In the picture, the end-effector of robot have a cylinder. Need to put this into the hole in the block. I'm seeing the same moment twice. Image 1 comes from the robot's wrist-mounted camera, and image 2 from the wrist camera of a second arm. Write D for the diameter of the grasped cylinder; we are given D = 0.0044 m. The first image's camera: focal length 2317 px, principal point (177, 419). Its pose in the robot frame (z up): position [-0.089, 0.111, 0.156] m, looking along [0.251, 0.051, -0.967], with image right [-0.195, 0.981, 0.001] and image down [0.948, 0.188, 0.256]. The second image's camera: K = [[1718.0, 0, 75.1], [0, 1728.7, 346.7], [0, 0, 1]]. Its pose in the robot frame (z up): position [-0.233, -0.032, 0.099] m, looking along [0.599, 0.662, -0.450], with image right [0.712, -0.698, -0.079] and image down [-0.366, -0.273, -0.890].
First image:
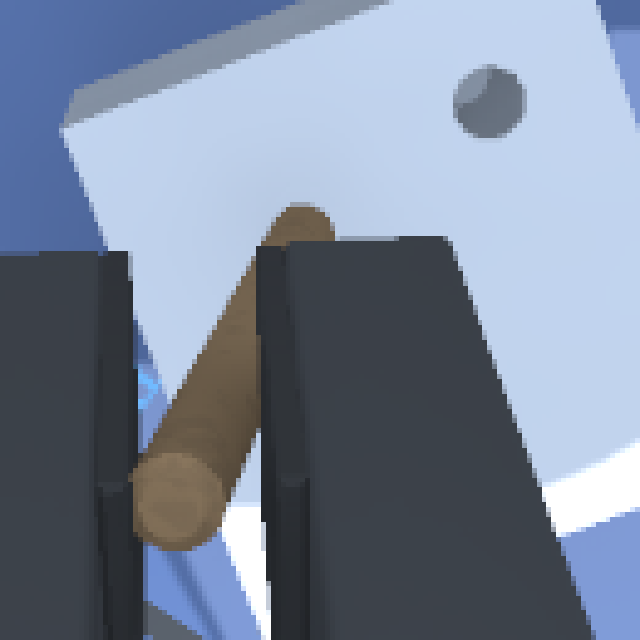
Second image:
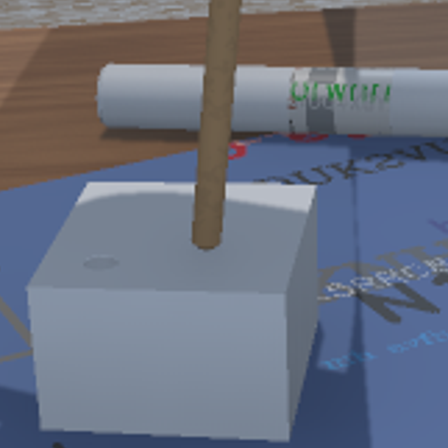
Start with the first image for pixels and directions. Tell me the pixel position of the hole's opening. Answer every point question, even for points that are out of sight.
(489, 103)
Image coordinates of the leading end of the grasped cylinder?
(303, 232)
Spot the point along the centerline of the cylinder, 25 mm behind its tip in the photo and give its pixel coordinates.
(268, 306)
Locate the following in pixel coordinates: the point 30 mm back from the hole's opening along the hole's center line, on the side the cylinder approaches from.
(560, 169)
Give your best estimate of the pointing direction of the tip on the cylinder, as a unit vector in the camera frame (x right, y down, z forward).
[0.14, -0.25, 0.96]
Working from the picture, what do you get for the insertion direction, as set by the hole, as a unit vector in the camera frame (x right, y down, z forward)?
[0.00, -0.26, 0.97]
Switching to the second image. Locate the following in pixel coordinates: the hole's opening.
(100, 262)
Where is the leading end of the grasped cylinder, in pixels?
(205, 245)
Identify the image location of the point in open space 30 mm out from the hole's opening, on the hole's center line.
(85, 64)
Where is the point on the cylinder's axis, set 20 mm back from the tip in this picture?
(216, 118)
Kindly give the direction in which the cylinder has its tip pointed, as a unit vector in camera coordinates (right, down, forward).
[-0.03, 0.85, 0.52]
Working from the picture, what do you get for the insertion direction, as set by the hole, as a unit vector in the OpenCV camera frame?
[0.08, 0.89, 0.45]
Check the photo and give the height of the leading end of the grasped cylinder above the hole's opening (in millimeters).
1.5
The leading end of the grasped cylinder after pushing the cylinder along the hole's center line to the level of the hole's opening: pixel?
(206, 254)
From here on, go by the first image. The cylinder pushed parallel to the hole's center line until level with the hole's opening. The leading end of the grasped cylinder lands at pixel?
(302, 229)
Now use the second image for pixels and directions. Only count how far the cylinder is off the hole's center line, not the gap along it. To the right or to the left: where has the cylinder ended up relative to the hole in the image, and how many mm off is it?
To the right, 15.5 mm
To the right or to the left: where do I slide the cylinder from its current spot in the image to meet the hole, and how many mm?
To the left, 15.5 mm
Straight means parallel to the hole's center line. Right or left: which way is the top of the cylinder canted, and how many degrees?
Right, 6 degrees
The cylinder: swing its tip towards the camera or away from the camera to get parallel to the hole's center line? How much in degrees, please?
4 deg towards
